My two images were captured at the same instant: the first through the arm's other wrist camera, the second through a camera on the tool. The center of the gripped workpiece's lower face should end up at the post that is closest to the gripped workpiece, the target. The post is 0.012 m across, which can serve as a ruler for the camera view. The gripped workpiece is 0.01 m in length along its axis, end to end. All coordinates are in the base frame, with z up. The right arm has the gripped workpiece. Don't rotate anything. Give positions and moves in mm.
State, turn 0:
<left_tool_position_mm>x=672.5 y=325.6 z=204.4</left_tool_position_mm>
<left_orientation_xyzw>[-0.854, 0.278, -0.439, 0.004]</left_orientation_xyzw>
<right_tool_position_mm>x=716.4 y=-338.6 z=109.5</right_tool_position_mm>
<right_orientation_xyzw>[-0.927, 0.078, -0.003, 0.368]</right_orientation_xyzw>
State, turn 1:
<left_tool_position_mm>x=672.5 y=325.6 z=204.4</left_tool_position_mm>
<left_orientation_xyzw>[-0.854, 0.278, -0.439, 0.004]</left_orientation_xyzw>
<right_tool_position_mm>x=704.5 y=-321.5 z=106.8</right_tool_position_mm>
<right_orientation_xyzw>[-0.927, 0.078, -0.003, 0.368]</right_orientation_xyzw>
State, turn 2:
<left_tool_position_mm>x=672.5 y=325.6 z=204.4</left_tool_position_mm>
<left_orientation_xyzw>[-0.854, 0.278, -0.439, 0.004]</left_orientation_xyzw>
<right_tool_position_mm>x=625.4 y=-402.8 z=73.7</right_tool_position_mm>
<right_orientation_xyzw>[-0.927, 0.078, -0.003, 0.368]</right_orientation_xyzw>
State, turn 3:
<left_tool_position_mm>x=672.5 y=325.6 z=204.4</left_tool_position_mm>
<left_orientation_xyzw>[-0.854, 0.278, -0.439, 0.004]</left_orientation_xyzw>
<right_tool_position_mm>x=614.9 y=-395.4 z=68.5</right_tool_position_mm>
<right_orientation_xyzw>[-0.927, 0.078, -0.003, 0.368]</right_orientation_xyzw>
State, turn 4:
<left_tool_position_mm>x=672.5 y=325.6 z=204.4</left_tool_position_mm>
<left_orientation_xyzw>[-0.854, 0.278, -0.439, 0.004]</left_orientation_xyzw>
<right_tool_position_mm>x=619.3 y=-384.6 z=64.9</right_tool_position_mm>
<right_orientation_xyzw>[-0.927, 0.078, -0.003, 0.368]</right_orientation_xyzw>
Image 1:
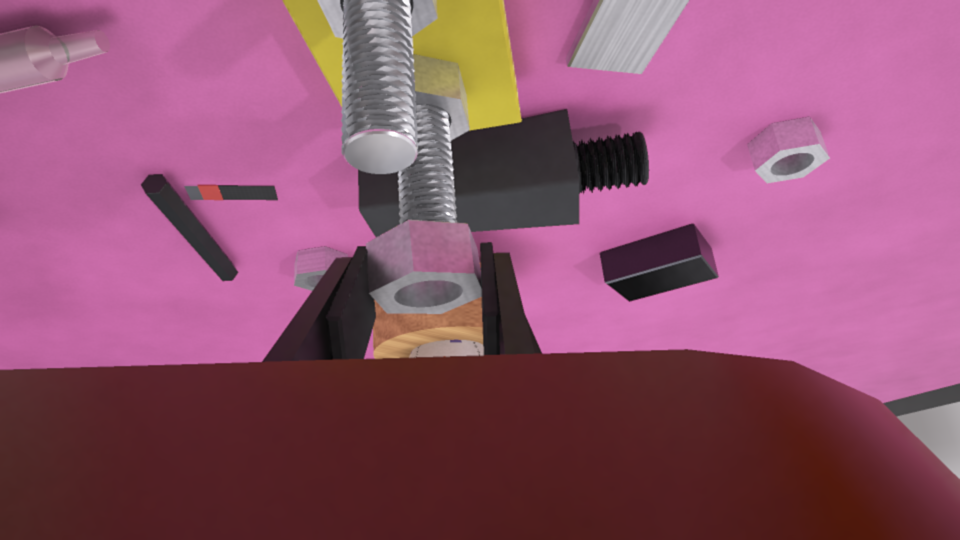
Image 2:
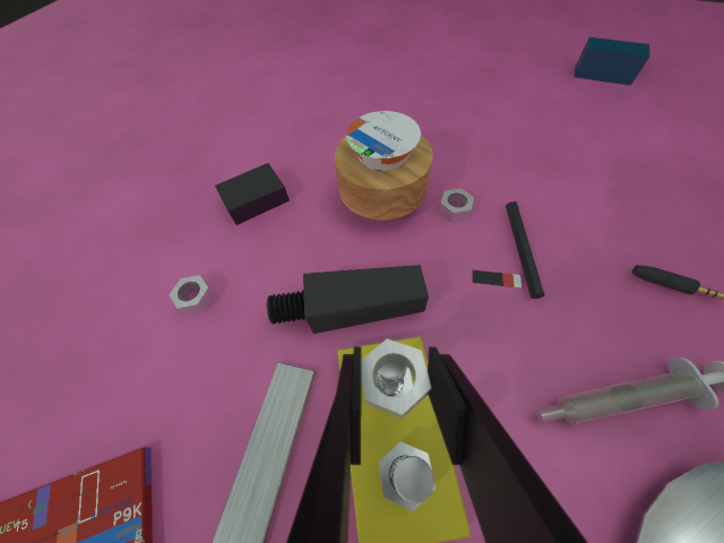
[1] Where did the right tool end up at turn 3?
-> x=614.9 y=-395.4 z=68.5
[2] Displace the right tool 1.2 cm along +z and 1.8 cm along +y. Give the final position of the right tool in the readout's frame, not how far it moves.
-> x=619.3 y=-366.6 z=76.9
